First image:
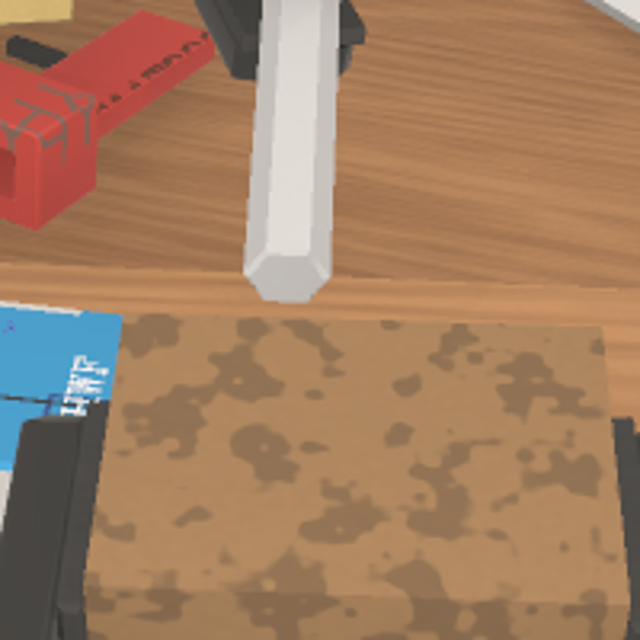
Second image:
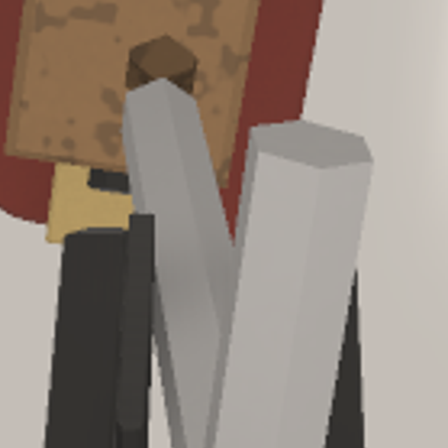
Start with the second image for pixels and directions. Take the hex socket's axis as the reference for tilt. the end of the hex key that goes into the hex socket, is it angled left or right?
left

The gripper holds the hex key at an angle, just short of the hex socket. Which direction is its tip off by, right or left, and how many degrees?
Left, 6 degrees

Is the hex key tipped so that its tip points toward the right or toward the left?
Its tip points toward the left.
